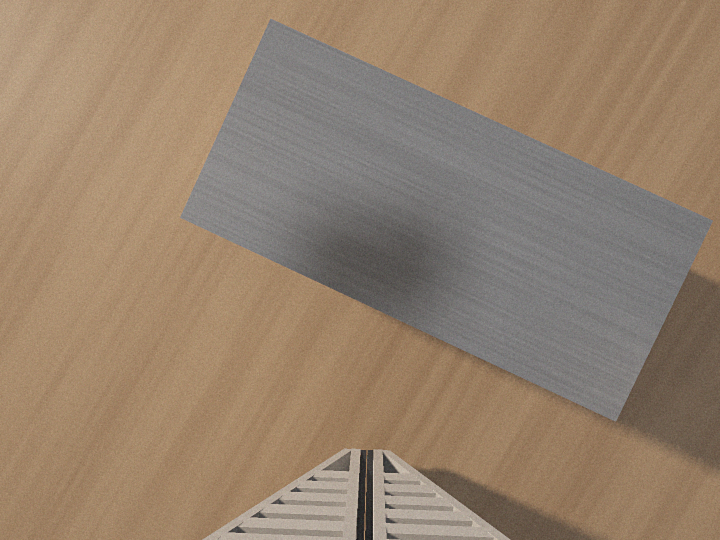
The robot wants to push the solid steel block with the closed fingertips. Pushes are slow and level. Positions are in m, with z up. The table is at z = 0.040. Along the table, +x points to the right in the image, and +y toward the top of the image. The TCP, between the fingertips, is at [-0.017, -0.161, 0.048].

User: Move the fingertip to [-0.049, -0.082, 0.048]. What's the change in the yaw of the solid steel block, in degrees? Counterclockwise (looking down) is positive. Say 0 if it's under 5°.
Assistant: -29
